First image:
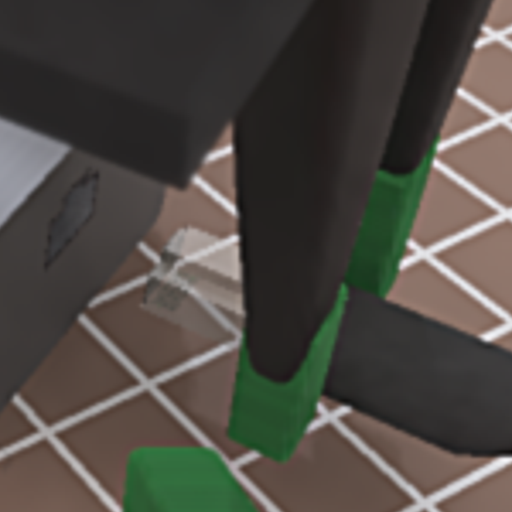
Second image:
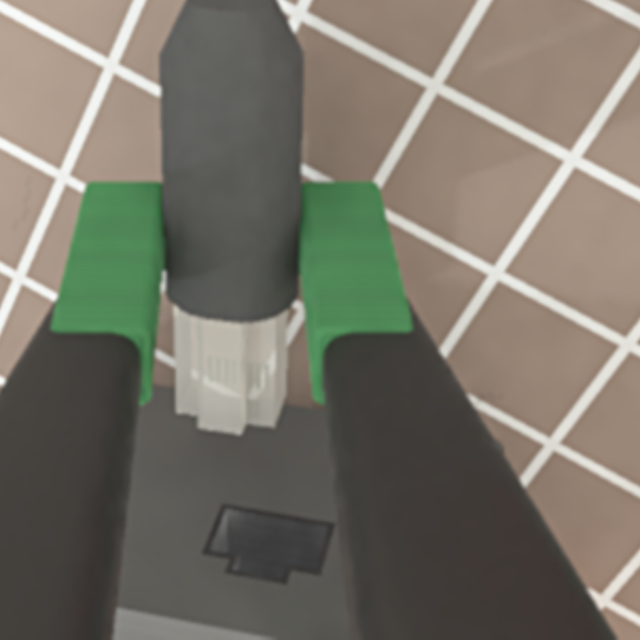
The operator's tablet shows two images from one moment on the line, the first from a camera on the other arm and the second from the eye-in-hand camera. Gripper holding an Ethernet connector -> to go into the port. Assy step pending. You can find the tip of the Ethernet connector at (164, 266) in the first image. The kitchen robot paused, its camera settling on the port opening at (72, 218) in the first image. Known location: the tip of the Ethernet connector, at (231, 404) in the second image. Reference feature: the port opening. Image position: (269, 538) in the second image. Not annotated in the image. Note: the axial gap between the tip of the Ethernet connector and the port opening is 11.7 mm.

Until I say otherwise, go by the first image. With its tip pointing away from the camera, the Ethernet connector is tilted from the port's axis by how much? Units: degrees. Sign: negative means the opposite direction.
0
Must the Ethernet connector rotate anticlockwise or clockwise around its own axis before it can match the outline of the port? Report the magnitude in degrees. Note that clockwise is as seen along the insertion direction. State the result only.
1 degree clockwise
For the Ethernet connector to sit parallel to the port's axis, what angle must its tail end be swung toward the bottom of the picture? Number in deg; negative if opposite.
-1
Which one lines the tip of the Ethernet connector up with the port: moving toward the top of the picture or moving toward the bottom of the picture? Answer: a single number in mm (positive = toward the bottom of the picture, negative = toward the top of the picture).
-1.3
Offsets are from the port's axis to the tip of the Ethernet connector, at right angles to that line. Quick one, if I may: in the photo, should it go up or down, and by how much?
Up, 1.3 mm
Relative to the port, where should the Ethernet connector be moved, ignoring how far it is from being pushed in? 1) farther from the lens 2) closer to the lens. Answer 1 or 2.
2
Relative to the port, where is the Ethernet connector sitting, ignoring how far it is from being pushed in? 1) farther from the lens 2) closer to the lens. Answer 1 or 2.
1
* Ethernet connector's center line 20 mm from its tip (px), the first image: (303, 326)
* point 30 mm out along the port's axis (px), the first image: (285, 305)
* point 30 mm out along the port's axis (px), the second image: (268, 312)
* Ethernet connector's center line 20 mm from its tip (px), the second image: (231, 254)
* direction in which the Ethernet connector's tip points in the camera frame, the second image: [0.00, 0.92, 0.39]
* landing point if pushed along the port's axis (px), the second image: (233, 484)
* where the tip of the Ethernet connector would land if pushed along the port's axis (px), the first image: (88, 235)
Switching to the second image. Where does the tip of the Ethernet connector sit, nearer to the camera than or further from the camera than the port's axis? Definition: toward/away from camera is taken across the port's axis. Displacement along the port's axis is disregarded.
further
